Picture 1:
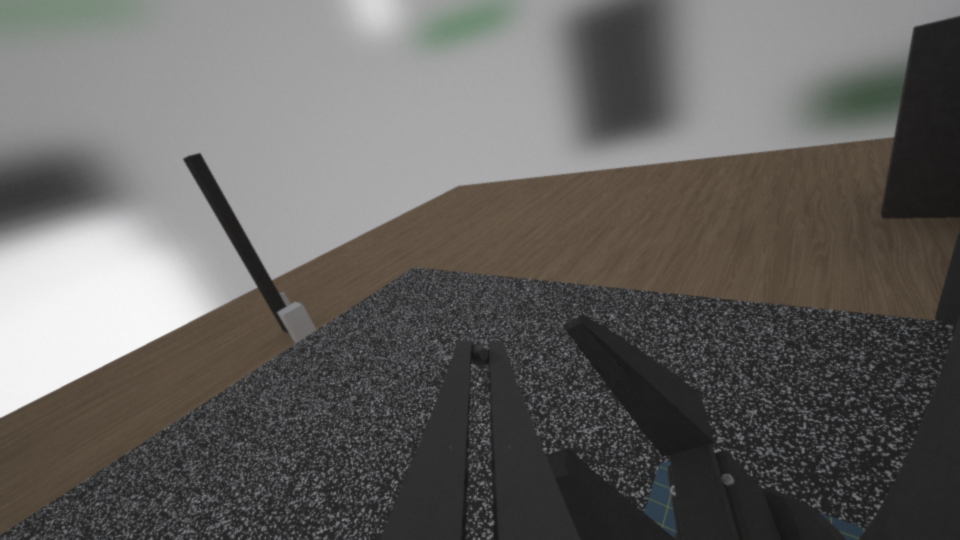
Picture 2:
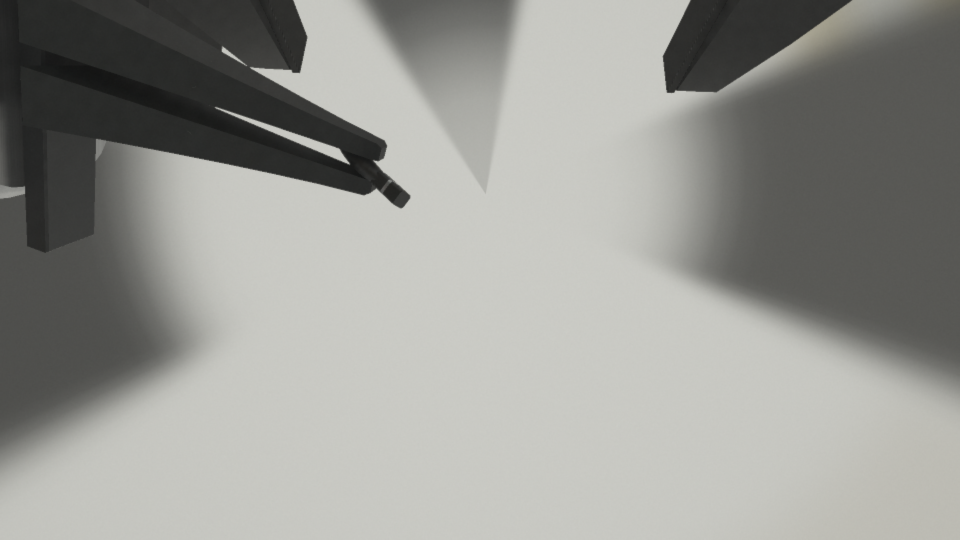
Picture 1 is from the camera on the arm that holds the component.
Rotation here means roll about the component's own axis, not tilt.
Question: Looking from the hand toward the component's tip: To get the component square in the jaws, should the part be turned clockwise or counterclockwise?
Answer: clockwise
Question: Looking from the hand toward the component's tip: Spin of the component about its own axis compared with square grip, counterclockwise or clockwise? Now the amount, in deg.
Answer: counterclockwise, 23 degrees
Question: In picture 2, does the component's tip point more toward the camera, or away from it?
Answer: toward
